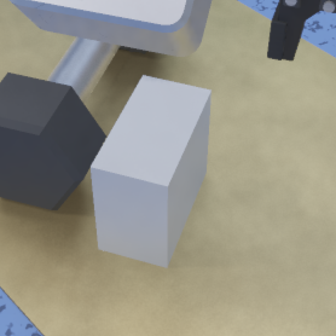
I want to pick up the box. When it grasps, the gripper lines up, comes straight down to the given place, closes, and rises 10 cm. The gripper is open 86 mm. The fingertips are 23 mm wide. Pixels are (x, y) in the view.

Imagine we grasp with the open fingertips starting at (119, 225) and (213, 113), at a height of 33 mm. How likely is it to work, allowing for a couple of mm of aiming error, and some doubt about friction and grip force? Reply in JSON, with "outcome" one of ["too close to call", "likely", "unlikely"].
{"outcome": "likely"}
